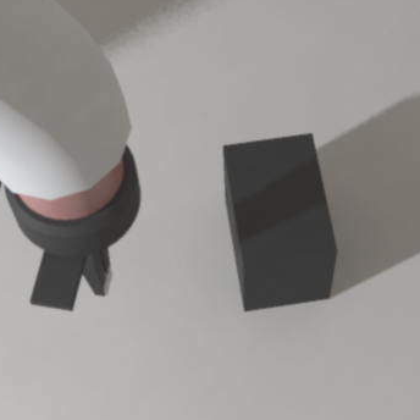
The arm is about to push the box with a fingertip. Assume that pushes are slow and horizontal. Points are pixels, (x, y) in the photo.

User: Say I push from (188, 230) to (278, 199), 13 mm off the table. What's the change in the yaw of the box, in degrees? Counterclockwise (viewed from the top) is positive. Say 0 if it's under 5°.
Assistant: -43
